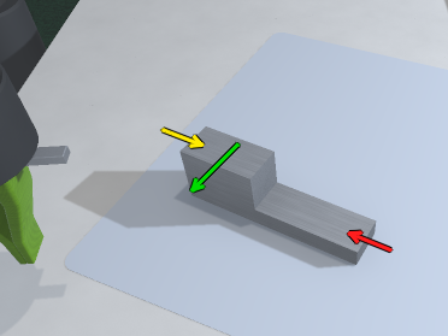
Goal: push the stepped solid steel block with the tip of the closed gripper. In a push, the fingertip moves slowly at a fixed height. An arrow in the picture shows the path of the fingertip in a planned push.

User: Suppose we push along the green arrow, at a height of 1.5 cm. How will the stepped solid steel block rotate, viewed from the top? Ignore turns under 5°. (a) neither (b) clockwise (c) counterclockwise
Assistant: c
